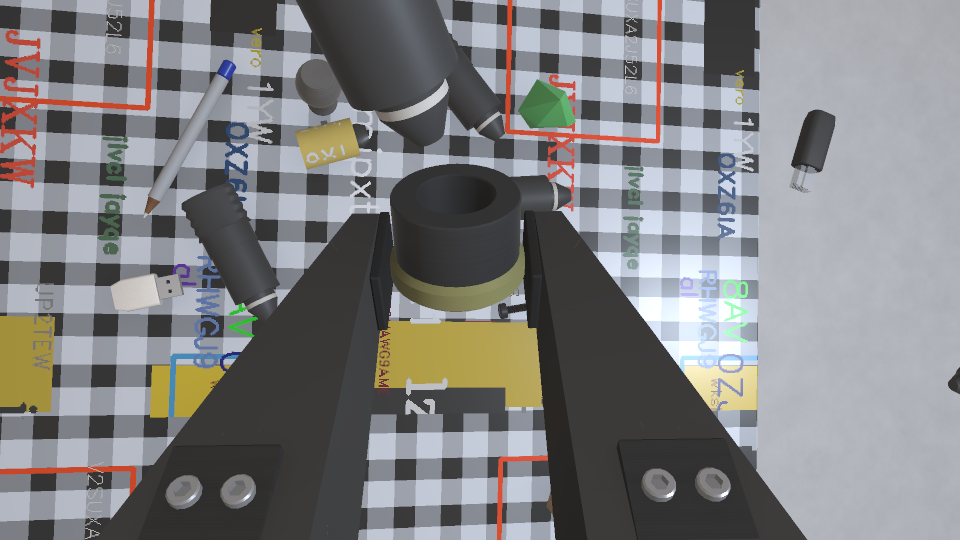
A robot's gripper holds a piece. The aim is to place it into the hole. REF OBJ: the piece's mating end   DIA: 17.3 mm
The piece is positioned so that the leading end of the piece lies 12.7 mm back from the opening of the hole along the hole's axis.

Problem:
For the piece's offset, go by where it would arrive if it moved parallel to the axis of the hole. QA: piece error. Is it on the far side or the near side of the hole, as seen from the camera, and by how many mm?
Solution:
Far side, 4 mm

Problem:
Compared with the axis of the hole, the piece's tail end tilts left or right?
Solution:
left

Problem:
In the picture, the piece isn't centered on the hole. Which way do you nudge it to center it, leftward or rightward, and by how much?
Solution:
Rightward, 6 mm

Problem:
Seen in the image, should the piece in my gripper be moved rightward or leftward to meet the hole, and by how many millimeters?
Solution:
Rightward, 6 mm

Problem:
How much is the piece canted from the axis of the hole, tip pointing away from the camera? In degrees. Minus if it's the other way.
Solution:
2
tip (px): (429, 137)
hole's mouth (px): (455, 193)
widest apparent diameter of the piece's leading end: 32 px
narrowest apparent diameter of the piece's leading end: 14 px
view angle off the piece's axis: 65°
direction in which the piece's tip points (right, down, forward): [0.33, 0.72, 0.60]
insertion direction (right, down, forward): [0.01, 0.81, 0.59]
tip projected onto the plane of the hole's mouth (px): (431, 185)
